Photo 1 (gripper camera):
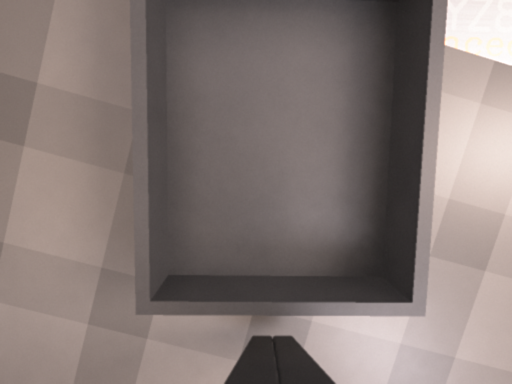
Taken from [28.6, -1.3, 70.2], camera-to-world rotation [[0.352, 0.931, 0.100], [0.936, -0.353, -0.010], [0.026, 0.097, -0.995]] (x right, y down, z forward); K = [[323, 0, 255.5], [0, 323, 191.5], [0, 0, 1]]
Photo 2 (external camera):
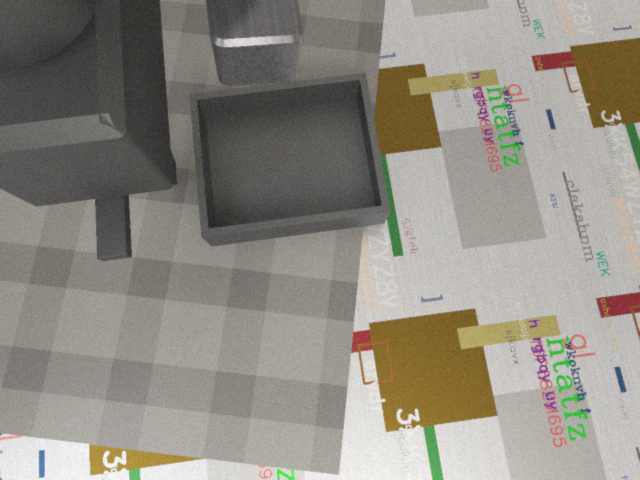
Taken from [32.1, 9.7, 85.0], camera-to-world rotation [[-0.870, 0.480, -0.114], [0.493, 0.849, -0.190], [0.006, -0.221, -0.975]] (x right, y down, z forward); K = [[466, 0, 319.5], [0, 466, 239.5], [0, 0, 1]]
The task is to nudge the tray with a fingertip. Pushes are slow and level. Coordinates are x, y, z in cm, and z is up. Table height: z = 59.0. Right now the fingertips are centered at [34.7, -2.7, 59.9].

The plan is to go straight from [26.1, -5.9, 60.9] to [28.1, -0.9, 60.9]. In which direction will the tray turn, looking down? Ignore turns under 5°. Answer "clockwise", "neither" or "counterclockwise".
neither
